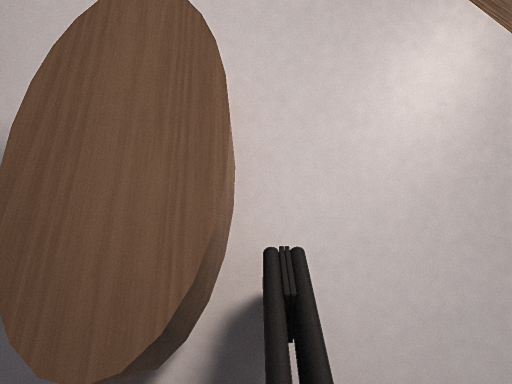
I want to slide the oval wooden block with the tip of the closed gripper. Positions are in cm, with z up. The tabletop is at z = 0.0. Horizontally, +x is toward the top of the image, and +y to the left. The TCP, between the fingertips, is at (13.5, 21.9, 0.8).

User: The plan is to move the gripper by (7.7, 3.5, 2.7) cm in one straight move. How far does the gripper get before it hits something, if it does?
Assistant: About 2.8 cm
